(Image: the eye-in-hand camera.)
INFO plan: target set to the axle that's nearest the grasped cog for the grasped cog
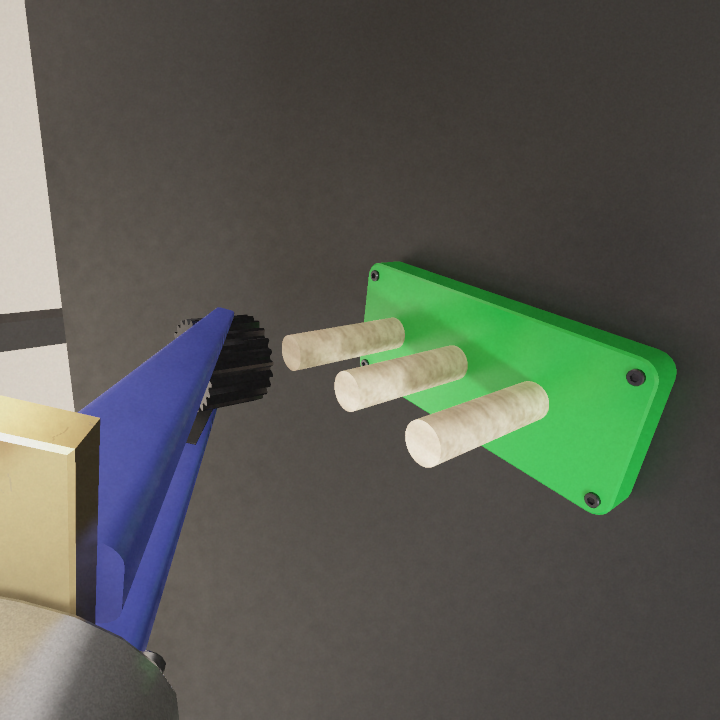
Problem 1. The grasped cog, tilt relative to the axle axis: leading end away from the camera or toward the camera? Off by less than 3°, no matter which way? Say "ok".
Away

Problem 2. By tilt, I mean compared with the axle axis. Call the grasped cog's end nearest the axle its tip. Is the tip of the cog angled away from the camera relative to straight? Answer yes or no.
yes

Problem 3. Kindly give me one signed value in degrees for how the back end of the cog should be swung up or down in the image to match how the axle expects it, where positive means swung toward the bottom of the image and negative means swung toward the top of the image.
+3°

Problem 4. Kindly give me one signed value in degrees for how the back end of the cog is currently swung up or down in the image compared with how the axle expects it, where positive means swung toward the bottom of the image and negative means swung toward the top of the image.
-3°
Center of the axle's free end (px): (290, 353)
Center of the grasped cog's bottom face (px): (250, 357)
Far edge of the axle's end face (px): (282, 354)
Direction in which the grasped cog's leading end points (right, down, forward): [0.75, -0.13, 0.65]
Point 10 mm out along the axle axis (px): (266, 357)
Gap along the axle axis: 16 mm
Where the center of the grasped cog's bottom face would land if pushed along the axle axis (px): (291, 349)
